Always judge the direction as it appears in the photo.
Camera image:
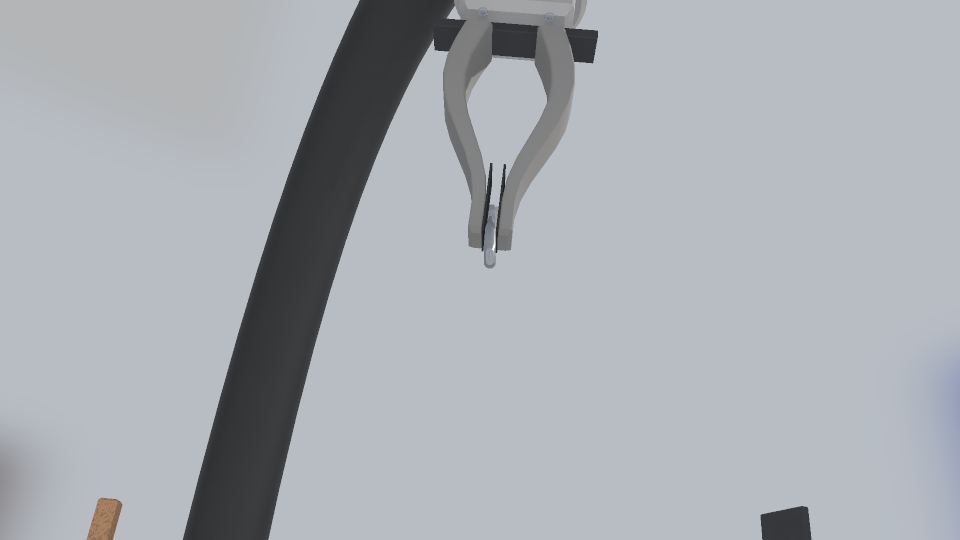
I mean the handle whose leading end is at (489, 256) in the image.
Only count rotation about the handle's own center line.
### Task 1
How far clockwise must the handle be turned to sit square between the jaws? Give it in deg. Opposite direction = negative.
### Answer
6

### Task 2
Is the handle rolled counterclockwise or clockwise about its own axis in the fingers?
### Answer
counterclockwise
